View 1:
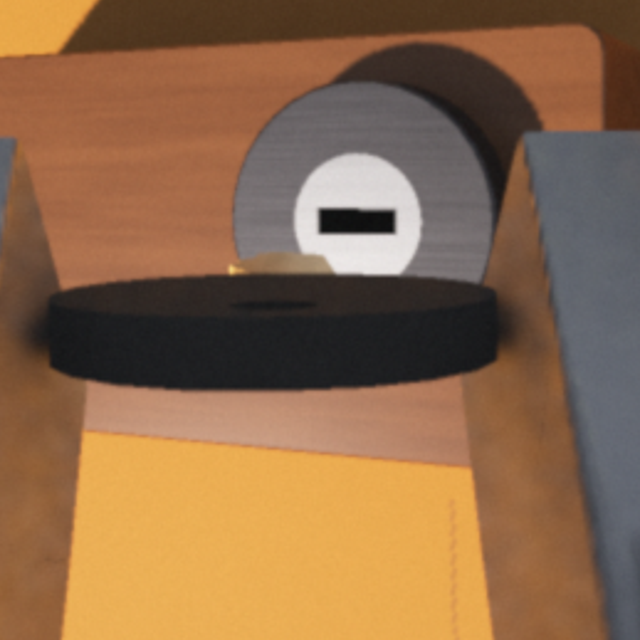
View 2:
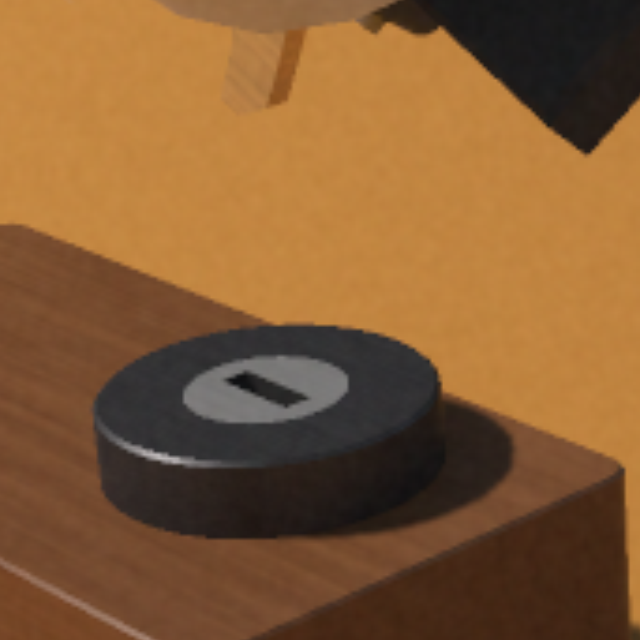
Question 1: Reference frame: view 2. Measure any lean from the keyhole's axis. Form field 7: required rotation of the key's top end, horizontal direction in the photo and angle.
Left, 15°
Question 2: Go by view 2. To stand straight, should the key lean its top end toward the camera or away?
away
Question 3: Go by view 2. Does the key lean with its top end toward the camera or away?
toward
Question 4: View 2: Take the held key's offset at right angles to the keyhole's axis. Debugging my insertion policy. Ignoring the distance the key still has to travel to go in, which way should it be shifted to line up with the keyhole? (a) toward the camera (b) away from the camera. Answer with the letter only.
b
